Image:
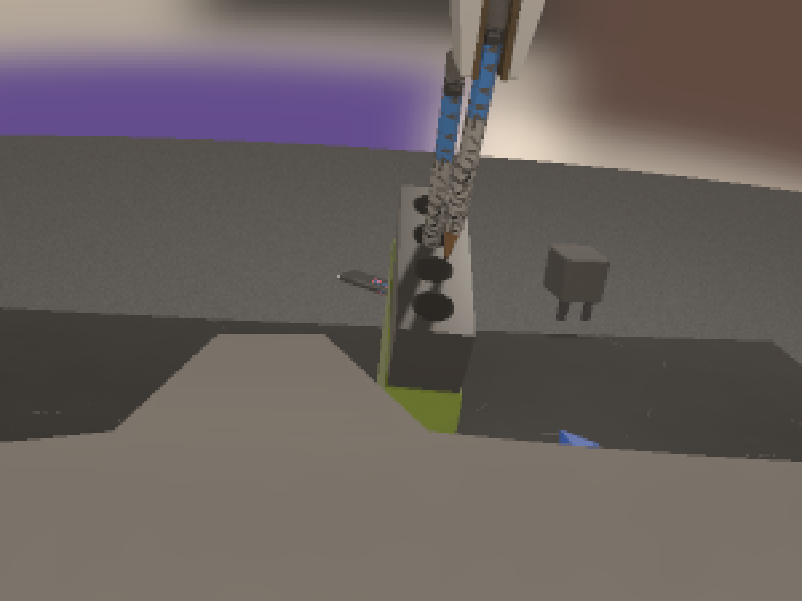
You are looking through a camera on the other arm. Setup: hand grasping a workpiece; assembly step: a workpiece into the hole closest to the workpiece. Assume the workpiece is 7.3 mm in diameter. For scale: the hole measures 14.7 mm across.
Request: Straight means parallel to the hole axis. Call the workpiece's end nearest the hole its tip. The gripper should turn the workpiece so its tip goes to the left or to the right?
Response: So the tip goes to the right.

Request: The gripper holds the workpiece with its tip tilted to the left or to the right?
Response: The tip is tilted to the left.

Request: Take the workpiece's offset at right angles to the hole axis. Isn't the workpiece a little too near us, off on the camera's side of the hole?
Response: No

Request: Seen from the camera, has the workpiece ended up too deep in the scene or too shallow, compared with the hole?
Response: Too deep

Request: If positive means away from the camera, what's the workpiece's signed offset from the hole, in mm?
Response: +3.4 mm

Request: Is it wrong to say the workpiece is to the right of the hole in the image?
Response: No
